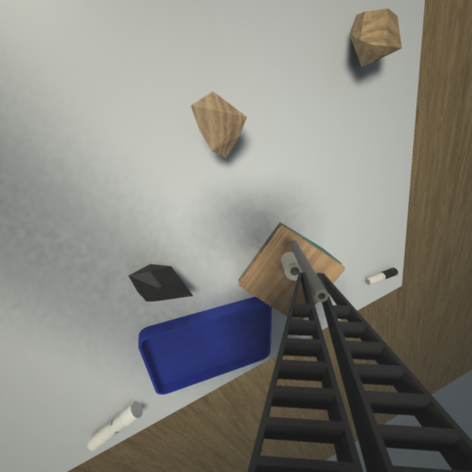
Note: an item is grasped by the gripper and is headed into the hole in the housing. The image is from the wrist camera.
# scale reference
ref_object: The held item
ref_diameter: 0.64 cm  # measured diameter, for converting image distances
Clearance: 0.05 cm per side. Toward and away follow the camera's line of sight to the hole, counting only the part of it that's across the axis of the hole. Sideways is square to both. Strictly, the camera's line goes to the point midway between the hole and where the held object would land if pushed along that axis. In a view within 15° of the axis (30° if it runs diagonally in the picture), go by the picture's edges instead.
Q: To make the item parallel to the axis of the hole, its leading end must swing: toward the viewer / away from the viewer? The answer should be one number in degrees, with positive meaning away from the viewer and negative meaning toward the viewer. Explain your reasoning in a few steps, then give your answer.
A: If it were straight, the item would be seen about 18° from end-on
It's seen about 20° from end-on
Its tail end leans 20 - 18 = 2° away from the viewer, so its leading end points toward the viewer
So: 2
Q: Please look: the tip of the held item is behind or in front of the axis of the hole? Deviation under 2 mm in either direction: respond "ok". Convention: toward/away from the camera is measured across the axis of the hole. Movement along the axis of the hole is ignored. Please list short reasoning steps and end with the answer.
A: Leading end at (293, 243), hole at (294, 271)
Gap along the axis ≈ 0.3 mm
Pushed straight in, it lands at (293, 243)
Its miss has a component of 25.6 px toward the viewer
Scale that way ≈ 1.19 px/mm
Offset = 25.6 / 1.19 = 21.5 mm
So: In front
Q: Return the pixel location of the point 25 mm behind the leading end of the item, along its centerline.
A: (299, 254)
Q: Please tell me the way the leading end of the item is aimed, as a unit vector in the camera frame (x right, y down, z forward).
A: [0.07, -0.27, 0.96]
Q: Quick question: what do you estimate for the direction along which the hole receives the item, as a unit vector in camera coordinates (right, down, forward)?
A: [0.06, -0.23, 0.97]
